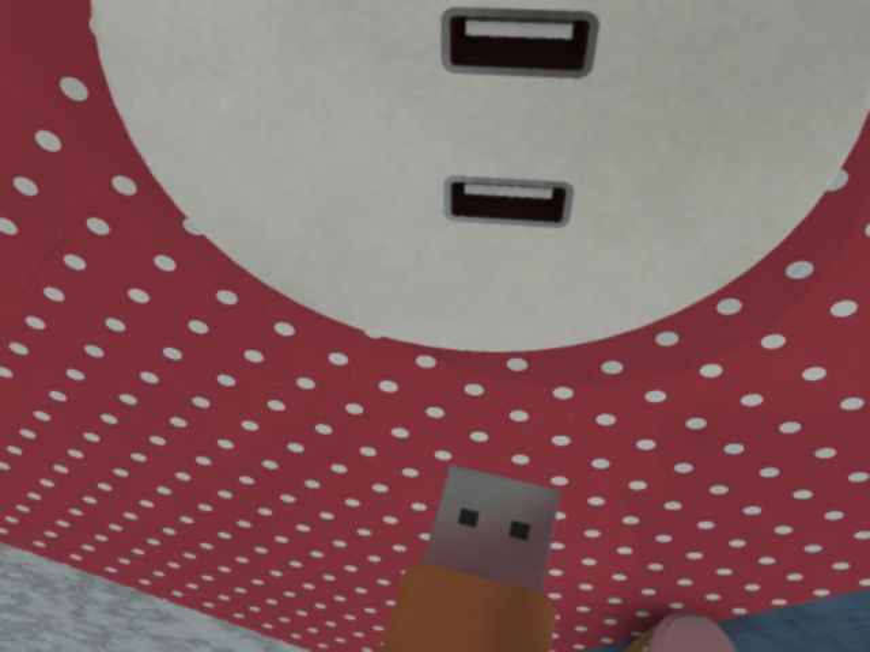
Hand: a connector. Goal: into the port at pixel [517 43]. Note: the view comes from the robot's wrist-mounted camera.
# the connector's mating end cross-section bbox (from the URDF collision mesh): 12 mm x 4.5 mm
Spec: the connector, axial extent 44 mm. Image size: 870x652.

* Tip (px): [503, 485]
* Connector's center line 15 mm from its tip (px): [472, 621]
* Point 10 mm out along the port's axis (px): [512, 106]
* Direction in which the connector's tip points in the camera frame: [0.26, -0.74, 0.62]
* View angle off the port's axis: 30°
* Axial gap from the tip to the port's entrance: 24.5 mm
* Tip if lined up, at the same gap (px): [501, 224]
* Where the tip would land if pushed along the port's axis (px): [514, 315]
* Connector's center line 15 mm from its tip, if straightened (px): [493, 625]
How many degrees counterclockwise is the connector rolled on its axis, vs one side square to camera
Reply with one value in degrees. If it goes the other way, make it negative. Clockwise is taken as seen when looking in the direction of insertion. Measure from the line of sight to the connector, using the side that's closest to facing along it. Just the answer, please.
2
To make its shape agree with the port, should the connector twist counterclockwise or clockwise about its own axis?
Counterclockwise
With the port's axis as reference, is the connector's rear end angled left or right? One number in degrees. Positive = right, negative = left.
-8
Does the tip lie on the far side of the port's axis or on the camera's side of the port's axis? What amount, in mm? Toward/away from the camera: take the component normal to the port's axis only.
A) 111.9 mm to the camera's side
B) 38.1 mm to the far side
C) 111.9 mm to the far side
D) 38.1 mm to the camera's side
B
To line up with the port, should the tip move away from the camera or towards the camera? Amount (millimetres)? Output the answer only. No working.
Towards, 38.1 mm
